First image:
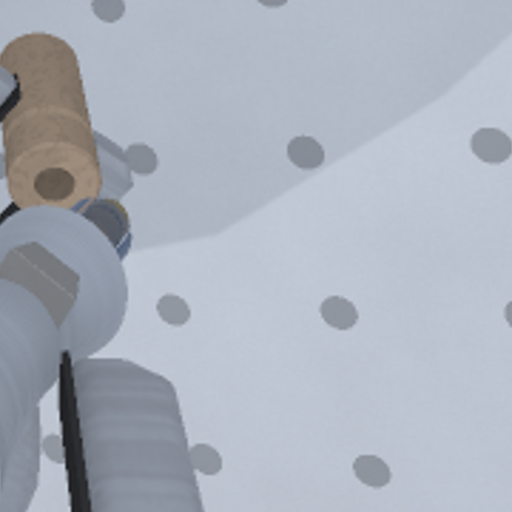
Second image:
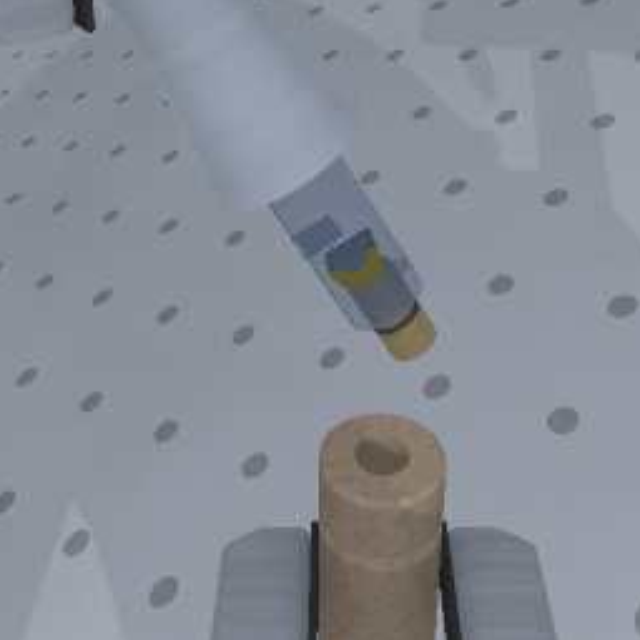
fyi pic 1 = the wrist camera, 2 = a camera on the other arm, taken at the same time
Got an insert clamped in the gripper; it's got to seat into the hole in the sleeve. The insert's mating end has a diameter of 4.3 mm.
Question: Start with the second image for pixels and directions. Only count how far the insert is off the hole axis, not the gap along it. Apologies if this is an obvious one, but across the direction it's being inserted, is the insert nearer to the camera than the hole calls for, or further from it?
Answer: further
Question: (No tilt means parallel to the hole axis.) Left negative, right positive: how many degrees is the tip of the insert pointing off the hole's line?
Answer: 32°
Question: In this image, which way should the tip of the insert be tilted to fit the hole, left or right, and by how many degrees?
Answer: Left, 32 degrees
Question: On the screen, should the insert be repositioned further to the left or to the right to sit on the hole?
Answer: It should be repositioned further to the left.
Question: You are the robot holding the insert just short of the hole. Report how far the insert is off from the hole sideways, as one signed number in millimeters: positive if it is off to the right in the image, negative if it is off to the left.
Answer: +2.3 mm
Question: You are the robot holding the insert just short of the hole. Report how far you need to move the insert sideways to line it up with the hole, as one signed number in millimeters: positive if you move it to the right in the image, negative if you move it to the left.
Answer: -2.3 mm
